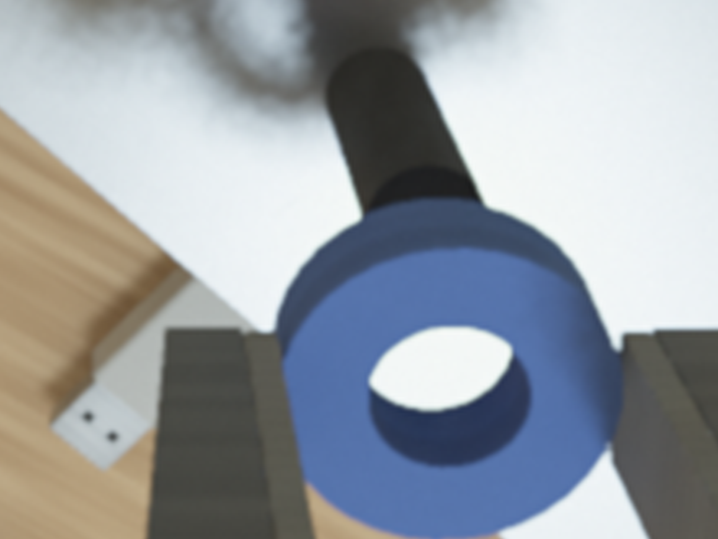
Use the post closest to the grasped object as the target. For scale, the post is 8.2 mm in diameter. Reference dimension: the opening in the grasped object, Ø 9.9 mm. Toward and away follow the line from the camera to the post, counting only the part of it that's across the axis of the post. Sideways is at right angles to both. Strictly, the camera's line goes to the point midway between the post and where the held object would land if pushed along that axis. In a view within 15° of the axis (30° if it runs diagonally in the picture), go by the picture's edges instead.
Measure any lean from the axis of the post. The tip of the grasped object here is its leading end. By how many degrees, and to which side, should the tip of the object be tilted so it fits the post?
2° to the left

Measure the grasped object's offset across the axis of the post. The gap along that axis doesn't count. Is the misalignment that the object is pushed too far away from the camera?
Yes

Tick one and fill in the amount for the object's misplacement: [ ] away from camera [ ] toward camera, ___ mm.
Away from camera, 5.9 mm

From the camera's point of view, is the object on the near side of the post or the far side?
The far side.

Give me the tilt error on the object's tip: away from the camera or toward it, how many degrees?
Toward the camera, 3°

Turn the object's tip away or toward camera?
away

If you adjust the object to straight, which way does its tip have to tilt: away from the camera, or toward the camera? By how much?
Away from the camera, 3 degrees

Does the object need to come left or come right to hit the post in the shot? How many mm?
Right, 2.3 mm

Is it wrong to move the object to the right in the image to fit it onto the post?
No
